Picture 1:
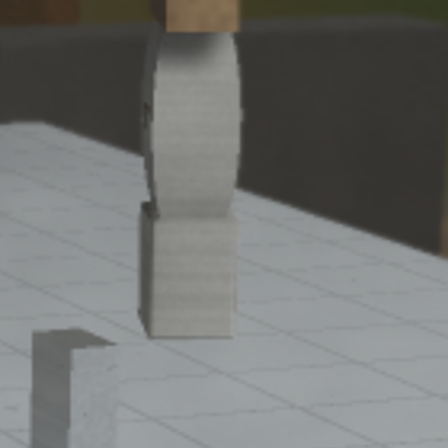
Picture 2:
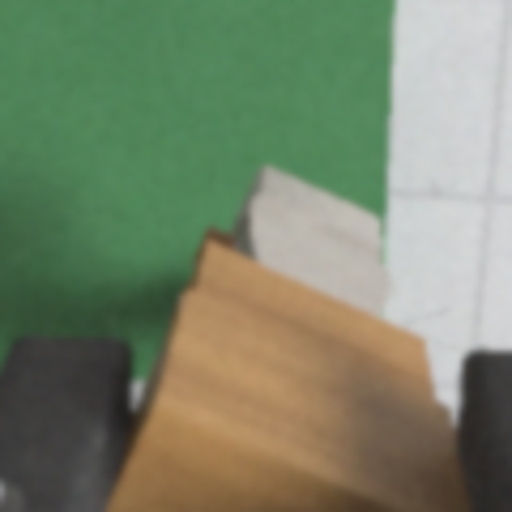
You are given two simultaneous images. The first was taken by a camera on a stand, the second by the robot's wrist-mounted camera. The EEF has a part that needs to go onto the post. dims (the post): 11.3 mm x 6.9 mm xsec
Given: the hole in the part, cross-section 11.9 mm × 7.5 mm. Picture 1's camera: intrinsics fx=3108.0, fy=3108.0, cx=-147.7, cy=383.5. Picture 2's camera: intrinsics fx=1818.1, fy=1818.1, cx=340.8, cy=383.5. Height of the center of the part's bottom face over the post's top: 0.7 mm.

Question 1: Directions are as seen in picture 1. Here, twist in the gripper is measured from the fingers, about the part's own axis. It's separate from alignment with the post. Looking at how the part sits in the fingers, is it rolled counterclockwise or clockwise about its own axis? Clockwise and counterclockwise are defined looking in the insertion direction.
clockwise
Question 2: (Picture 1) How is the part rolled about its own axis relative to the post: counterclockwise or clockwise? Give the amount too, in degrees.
clockwise, 23.3°
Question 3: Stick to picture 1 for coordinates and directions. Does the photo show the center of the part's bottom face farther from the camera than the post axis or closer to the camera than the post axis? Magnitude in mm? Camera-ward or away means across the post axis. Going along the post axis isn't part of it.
farther, 5.3 mm
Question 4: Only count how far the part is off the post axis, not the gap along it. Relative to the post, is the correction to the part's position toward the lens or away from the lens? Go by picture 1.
Toward the lens
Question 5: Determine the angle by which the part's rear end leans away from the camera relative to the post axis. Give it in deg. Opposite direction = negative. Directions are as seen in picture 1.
0.5
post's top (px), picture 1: (75, 338)
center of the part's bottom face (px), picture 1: (185, 328)
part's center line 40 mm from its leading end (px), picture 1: (192, 23)
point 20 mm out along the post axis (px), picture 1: (80, 186)
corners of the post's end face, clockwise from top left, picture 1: (32, 331), (79, 327), (119, 345), (71, 349)
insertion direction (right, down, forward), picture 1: [-0.01, 0.97, 0.23]
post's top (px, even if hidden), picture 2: (280, 350)
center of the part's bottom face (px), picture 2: (301, 232)
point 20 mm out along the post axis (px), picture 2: (279, 402)
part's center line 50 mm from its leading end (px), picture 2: (297, 358)
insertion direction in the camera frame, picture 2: [-0.03, -0.31, 0.95]
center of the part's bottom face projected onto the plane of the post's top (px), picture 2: (301, 231)
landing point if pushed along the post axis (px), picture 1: (185, 333)
